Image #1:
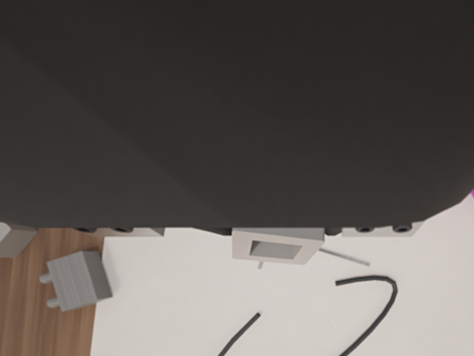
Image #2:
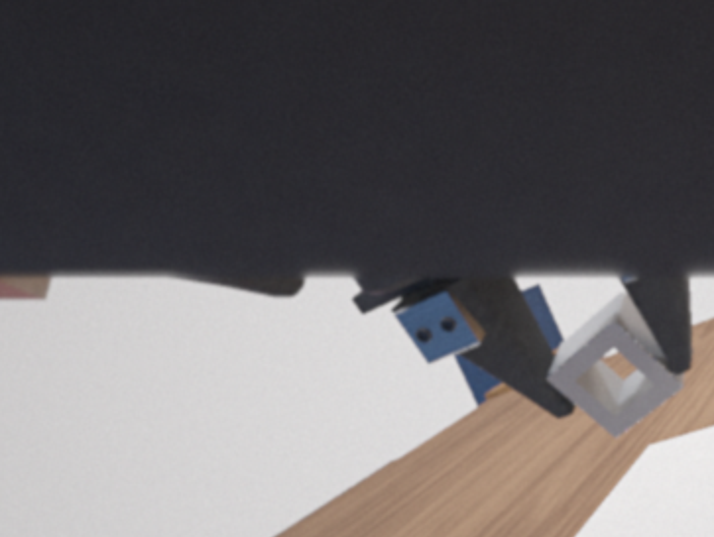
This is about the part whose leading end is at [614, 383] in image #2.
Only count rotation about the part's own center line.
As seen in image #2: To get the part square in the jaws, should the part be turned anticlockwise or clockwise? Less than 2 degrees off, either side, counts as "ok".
clockwise
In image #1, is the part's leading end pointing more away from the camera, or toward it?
away
